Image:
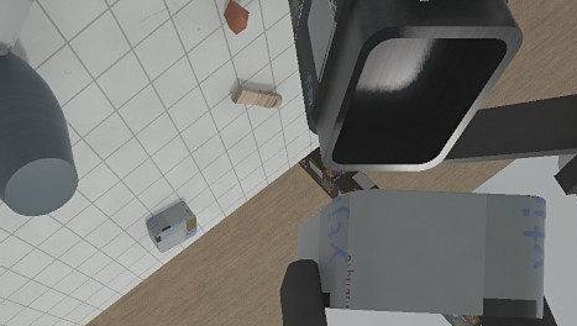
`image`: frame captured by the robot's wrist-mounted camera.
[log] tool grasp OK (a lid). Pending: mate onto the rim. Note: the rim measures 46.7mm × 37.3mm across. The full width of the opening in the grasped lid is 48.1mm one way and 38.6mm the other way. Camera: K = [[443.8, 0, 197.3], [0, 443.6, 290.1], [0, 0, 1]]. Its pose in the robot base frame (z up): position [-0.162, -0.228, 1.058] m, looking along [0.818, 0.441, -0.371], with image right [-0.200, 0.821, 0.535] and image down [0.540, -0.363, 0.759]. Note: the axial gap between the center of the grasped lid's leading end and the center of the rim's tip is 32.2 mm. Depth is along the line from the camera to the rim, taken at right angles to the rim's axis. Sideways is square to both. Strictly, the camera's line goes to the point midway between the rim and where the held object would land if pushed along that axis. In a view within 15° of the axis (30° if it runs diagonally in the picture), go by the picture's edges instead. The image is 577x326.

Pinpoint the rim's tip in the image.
(407, 111)

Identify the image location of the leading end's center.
(398, 216)

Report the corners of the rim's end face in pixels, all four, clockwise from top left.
(368, 26), (534, 26), (435, 170), (318, 170)

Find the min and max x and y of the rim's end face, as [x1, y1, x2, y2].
[318, 26, 534, 170]

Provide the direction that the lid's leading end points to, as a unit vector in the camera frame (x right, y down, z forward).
[0.05, -1.00, 0.02]

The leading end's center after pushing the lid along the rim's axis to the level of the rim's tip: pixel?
(374, 122)

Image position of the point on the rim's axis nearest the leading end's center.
(437, 206)

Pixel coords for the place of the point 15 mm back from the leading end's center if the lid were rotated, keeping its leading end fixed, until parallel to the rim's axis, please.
(411, 269)

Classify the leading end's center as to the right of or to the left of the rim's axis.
left

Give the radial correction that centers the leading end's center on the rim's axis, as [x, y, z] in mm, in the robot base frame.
[-5.2, 5.5, 4.1]

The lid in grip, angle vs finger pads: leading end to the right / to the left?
right

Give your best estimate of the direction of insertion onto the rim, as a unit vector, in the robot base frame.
[-0.11, 0.52, -0.84]

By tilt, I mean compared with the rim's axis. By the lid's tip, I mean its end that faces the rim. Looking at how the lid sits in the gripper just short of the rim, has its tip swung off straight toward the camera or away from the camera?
Its tip has swung 21° toward the camera.

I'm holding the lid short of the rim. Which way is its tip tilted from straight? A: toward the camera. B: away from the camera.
A

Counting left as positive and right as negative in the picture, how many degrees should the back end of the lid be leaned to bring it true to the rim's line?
-15°

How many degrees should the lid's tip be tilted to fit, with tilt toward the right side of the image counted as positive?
-15°

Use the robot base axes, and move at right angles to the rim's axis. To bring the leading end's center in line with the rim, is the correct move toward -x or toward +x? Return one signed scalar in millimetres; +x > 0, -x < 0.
-5.2

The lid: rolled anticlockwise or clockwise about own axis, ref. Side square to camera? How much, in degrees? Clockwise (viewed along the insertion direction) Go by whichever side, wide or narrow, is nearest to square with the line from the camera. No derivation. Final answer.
23° clockwise
